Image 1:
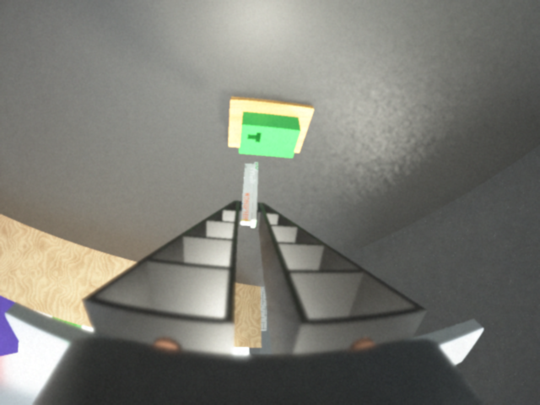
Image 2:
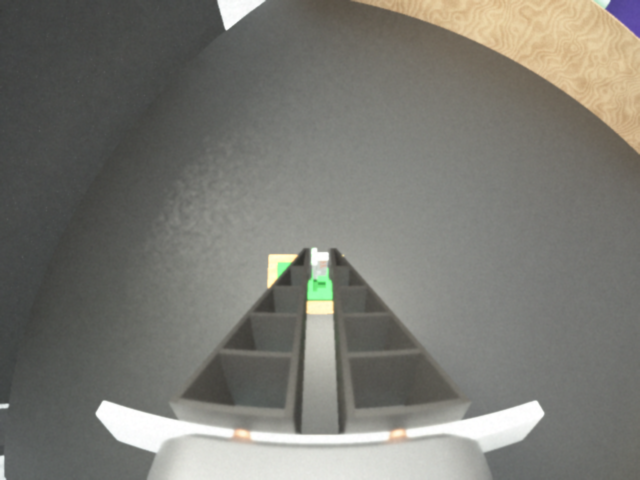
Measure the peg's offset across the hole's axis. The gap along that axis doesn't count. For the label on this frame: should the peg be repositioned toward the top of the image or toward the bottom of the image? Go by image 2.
Bottom
